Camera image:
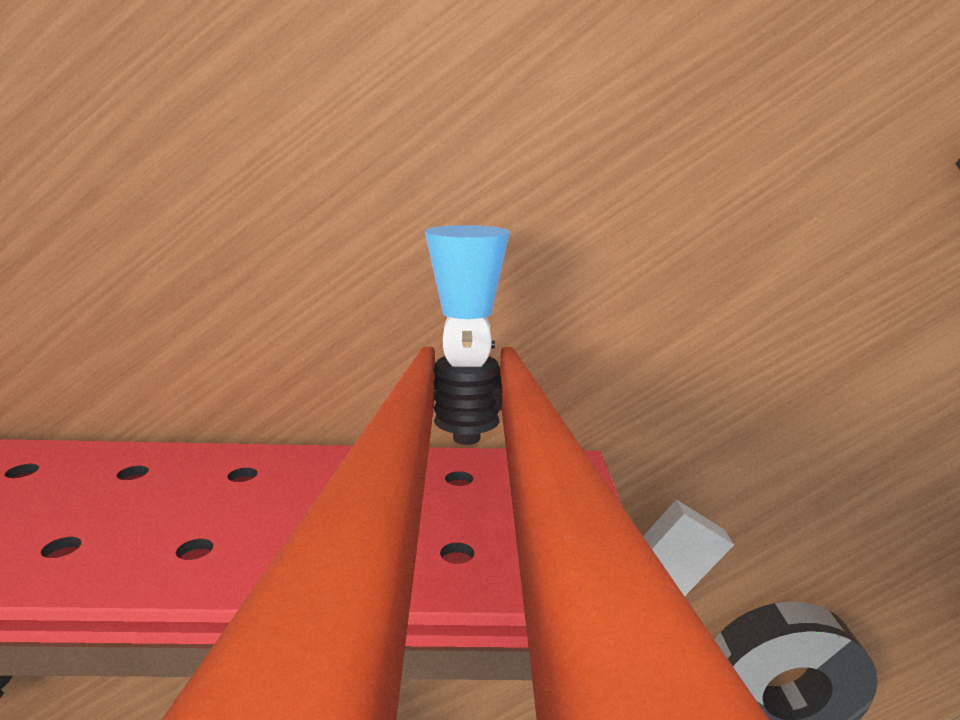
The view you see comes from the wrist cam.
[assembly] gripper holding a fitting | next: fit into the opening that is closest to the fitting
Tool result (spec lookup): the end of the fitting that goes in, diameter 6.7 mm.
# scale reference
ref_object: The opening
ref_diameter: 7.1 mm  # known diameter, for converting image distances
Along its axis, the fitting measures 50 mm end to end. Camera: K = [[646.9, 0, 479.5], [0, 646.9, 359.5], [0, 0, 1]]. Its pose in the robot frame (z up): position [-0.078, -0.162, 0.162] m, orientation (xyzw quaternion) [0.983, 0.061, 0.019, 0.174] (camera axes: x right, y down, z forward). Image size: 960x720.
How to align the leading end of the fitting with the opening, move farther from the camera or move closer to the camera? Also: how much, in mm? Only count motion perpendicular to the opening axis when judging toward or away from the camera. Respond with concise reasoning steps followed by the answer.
Leading end at x=466, y=438, opening at x=459, y=478
Gap along the axis ≈ 11.6 mm
Pushed straight in, it lands at x=465, y=481
Its miss has a component of 2.6 px closer to the camera
Scale that way ≈ 2.09 px/mm
Offset = 2.6 / 2.09 = 1.2 mm
Answer: Farther, 1.2 mm

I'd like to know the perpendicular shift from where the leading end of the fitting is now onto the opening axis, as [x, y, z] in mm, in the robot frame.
[-1.6, -0.2, -1.3]

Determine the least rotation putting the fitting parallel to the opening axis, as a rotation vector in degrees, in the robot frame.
[1, 0, -1]

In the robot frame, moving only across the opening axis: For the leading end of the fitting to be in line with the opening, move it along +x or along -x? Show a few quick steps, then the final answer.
Move right ≈ -1.6 mm, along [1.00, 0.10, 0.00]
Move farther from the camera ≈ 1.3 mm, along [0.00, 0.00, -1.00]
x: -1.6 × 1.0 + 1.3 × 0.0 = -1.6 mm
Answer: -x

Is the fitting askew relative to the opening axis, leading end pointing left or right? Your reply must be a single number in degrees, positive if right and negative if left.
+1

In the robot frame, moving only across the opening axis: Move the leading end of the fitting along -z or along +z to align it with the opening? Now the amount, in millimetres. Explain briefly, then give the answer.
Move right ≈ -1.6 mm, along [1.00, 0.10, 0.00]
Move farther from the camera ≈ 1.3 mm, along [0.00, 0.00, -1.00]
z: -1.6 × 0.0 + 1.3 × -1.0 = -1.3 mm
Answer: -z, 1.3 mm
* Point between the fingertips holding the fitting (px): x=467, y=370
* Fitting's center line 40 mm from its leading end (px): x=467, y=275
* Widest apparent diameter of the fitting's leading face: 28 px
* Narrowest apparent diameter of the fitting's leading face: 12 px
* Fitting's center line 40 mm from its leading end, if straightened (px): x=470, y=275
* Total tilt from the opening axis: 1 degree
